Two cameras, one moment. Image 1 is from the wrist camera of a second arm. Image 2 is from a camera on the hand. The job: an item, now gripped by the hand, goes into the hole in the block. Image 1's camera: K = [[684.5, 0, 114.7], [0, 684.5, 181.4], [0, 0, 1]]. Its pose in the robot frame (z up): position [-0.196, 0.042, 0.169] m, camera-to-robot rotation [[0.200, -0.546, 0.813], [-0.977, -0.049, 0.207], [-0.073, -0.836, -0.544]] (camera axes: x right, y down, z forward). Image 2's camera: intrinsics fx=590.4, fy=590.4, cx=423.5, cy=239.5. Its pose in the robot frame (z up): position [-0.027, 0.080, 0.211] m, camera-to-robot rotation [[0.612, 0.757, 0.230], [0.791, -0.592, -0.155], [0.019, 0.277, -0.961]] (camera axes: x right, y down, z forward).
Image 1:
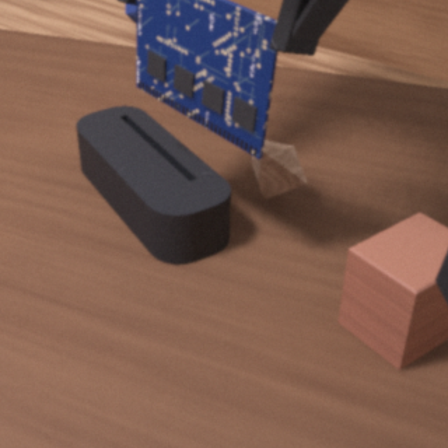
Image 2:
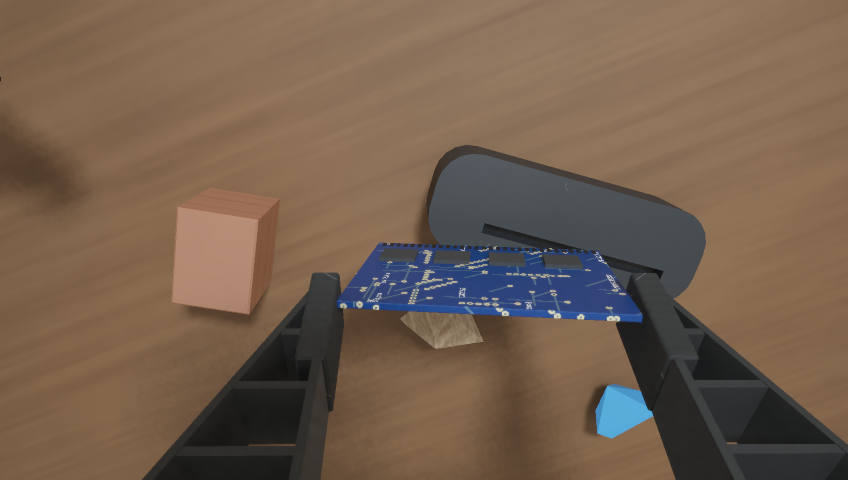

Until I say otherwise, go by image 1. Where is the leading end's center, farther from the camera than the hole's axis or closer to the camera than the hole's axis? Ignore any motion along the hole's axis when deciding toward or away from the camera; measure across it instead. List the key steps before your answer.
Image 1: leading end at (195, 120), hole at (155, 145)
Image 2: leading end at (486, 248), hole at (573, 252)
Let g be the gap along the axis, d the offset away from image 1's camera, and s the offset to the right in image 1
s ≈ 15.8 mm
In image 1 it looks 8.3 mm out along the axis: 0.87 g + 0.5 d - 0.02 s = 8.3
In image 2 it looks -16.3 mm out along the axis: 0.39 g + 0.92 d + 0.06 s = -16.3
Solving: g = 27.3 mm, d = -30.3 mm
Answer: closer

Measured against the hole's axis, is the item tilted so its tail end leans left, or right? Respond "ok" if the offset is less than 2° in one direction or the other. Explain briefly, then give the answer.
Leading end at (195, 120)
30 mm back along its center line: (199, 46)
If it were straight, that would be at (194, 42)
The difference has a component of 5.4 px right
At about 2.99 px/mm, that's 5.4 / 2.99 = 1.8 mm
Its tail end leans asin(1.8 / 30) = 3° that way, so its leading end points left
Answer: right

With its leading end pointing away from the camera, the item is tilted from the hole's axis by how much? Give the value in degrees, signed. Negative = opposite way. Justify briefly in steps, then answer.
If it were straight, the item would be seen about 62° from end-on
It's seen about 55° from end-on
Its tail end leans 62 - 55 = 7° closer to the camera, so its leading end points farther from the camera
Answer: 7

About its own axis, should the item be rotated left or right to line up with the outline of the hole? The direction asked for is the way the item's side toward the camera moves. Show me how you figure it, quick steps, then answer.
Across its leading end, its midline runs from (140, 87) to (258, 157)
Matched to the hole, that would run from (156, 81) to (240, 165)
So it's rolled about 15° right
Answer: left
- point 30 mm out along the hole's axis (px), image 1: (152, 80)
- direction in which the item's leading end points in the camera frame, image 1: [0.02, 0.77, 0.64]
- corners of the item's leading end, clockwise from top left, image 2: (382, 242), (593, 250), (593, 255), (382, 247)
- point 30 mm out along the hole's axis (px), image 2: (601, 283)
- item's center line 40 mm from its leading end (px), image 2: (485, 295)
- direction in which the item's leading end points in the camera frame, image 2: [0.11, -0.24, 0.97]
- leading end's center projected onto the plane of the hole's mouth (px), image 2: (476, 224)
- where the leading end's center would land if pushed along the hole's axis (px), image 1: (195, 183)

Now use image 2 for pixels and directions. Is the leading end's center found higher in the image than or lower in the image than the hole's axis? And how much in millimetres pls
higher, 9.7 mm

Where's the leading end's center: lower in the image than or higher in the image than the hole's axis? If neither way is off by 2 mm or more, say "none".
higher

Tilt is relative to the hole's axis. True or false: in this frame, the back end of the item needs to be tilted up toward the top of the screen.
False

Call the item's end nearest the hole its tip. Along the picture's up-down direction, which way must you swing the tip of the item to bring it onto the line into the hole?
Upward
